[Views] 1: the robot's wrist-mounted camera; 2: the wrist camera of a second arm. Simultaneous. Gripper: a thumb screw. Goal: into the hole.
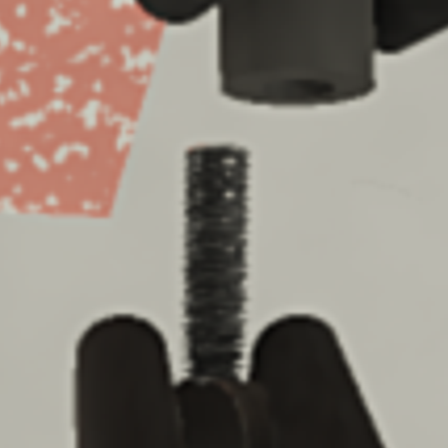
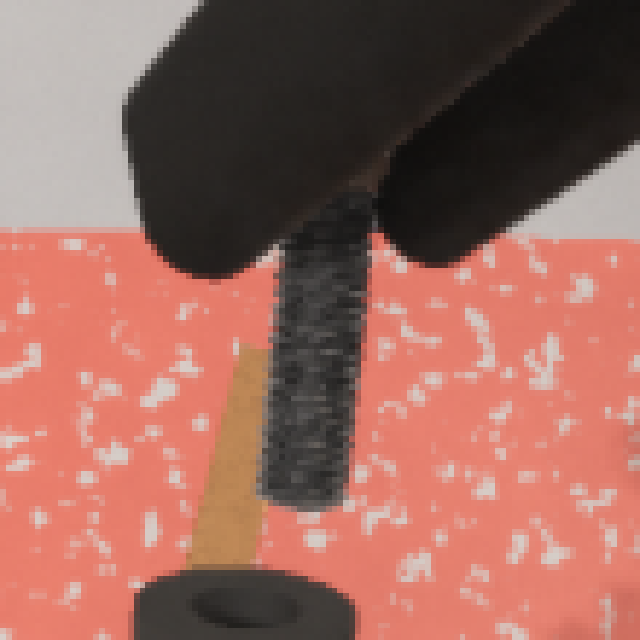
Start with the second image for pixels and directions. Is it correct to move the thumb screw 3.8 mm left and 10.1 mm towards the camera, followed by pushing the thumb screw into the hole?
No. Tilt the thumb screw's back end 2 degrees left, pivoting on its tip. Then make that move, and guide it straight in.
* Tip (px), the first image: (217, 151)
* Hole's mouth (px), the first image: (297, 89)
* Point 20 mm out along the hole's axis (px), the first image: (299, 268)
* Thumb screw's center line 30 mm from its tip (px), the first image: (211, 413)
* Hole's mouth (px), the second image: (245, 607)
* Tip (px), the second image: (300, 496)
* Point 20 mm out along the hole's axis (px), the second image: (260, 356)
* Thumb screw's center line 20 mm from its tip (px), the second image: (324, 257)
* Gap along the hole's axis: 5.9 mm
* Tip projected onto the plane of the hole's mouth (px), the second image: (295, 564)
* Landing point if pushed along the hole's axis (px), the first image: (217, 101)

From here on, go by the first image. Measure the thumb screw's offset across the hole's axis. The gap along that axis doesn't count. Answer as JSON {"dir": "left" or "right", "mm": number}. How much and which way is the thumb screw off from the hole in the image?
{"dir": "left", "mm": 9.2}

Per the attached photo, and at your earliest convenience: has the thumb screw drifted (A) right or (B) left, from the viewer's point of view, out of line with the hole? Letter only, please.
B
